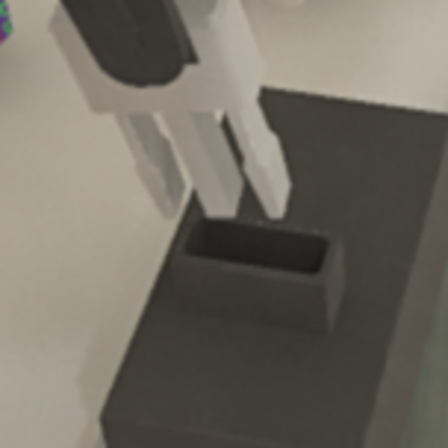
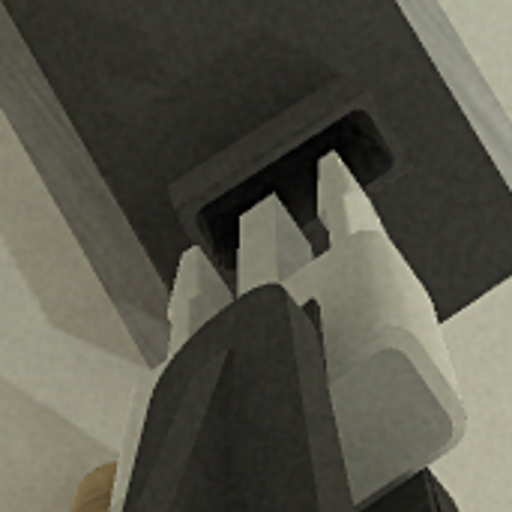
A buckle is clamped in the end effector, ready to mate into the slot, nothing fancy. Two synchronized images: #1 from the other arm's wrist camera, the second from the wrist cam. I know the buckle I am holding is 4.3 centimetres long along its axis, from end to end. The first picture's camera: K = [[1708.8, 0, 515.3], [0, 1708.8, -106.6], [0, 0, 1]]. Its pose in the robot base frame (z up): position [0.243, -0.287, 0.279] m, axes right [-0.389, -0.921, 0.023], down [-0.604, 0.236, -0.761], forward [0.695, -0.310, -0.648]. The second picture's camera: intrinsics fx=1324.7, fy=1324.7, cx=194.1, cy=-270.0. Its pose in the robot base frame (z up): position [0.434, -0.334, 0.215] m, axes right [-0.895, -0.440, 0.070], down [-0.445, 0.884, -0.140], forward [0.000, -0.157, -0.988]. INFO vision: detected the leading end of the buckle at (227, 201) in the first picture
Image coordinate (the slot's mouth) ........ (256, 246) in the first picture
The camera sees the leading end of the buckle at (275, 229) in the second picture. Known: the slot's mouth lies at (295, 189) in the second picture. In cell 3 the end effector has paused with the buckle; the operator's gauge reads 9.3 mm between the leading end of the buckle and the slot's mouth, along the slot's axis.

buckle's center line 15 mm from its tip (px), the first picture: (198, 135)
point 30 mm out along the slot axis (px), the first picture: (240, 109)
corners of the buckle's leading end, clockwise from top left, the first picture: (173, 185), (290, 183), (282, 217), (163, 219)
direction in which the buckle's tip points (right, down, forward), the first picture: [0.16, 0.73, 0.66]
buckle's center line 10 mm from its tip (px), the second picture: (277, 272)
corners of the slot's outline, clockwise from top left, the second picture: (190, 214), (362, 103), (399, 164), (226, 277)
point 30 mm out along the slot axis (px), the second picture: (349, 264)
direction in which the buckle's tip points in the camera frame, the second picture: [0.05, 0.00, 1.00]
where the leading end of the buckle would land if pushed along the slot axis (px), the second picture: (263, 208)
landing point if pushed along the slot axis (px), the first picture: (232, 241)

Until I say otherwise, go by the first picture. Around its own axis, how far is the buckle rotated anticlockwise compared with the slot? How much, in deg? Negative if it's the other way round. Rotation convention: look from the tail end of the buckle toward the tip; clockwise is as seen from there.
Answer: 4

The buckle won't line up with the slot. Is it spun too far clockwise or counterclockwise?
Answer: It's spun 4° too far counterclockwise.

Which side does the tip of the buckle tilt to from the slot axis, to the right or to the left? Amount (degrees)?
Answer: 11° right

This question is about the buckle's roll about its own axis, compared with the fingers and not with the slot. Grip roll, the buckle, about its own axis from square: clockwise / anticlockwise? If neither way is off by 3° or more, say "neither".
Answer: clockwise

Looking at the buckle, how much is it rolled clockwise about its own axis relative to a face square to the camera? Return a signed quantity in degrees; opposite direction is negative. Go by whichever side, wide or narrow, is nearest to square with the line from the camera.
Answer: 31

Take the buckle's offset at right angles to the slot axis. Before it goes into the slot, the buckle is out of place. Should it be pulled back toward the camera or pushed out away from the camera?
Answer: Pulled back

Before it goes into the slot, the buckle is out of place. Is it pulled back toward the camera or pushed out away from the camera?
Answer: Pushed out

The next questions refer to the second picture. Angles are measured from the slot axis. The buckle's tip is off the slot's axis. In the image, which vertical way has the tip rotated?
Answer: Up

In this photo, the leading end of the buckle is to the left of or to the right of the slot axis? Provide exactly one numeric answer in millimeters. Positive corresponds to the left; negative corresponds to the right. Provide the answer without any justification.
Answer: 3

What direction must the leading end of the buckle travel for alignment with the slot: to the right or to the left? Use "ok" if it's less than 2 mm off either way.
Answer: right
